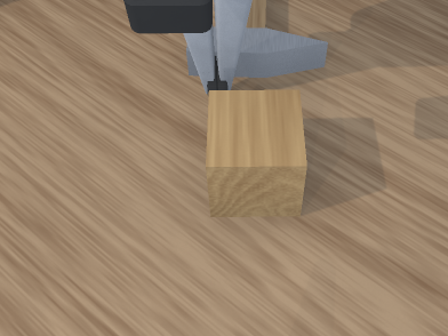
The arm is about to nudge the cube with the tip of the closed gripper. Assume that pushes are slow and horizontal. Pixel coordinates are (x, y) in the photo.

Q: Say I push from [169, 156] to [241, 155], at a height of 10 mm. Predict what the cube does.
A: It slides, and turns clockwise by about 20° (seen from above).

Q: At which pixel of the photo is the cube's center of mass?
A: [254, 153]

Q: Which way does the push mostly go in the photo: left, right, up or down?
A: right
